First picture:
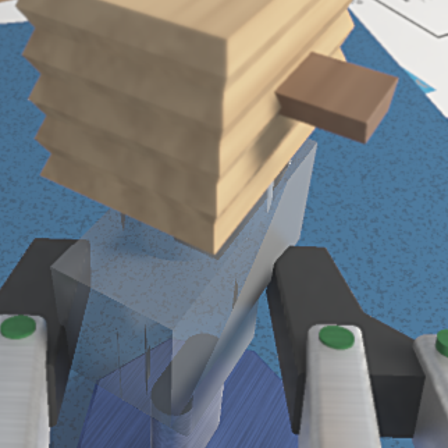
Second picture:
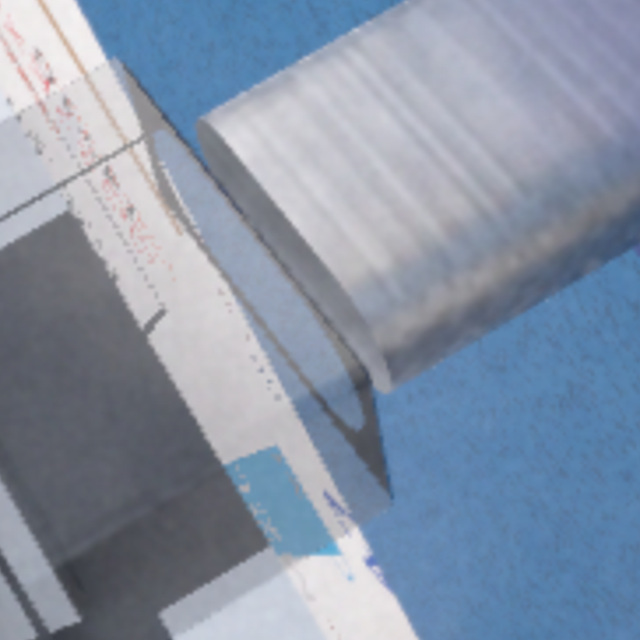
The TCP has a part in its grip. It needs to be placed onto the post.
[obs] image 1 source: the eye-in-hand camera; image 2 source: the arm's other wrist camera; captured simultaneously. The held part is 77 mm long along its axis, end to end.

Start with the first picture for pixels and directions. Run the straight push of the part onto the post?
Yes. It's lined up and straight, so guide it straight on.
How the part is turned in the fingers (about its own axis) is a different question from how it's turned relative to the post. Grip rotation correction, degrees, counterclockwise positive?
+30°
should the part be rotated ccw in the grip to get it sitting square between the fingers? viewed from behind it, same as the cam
yes
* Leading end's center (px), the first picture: (190, 365)
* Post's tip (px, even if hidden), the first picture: (189, 372)
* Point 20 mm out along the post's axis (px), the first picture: (193, 300)
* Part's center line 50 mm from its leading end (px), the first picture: (201, 143)
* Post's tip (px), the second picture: (288, 252)
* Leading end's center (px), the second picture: (253, 274)
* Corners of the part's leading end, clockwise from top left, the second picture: (115, 48), (373, 373), (398, 510), (158, 196)
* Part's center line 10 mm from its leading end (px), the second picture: (89, 370)
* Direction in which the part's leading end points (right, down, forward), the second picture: [0.86, -0.49, 0.11]
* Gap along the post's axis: 2.2 mm
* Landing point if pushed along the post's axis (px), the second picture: (289, 253)
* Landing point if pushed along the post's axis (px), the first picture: (189, 372)
